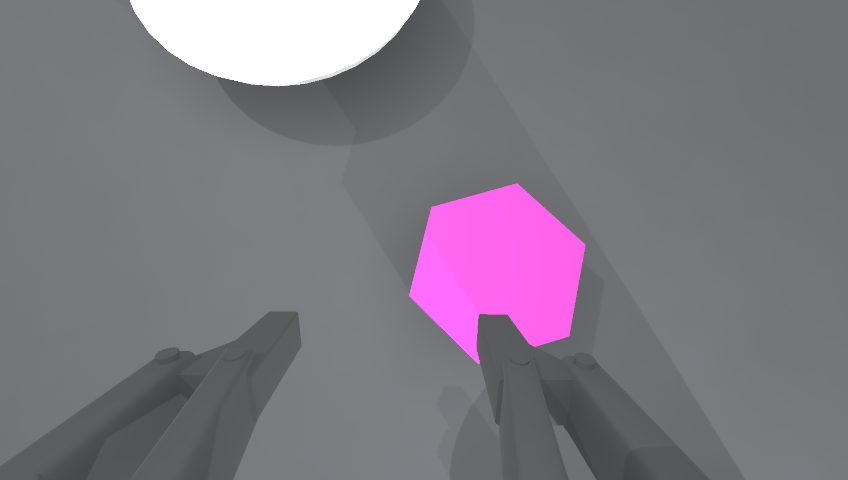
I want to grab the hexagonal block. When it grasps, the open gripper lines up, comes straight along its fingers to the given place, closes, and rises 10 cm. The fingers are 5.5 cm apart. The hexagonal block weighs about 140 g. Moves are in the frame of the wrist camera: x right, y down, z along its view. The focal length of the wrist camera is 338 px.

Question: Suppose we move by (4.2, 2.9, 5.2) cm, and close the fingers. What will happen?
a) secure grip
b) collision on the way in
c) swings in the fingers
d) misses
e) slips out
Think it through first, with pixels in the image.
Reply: Open fingertips: (432, 362) and (550, 363)
Their height above the table: 2.3 cm
Way in: clear.
The fingers overlap it by 0.7 cm from their tips.
They meet a corner or a slope.
That's too steep for friction to hold.
Answer: e

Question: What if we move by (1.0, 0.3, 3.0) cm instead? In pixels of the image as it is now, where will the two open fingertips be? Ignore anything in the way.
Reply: (353, 317) and (491, 319)

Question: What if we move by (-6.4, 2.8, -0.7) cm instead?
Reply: (68, 434) and (259, 436)

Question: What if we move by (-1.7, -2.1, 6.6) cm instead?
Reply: (314, 253) and (422, 254)
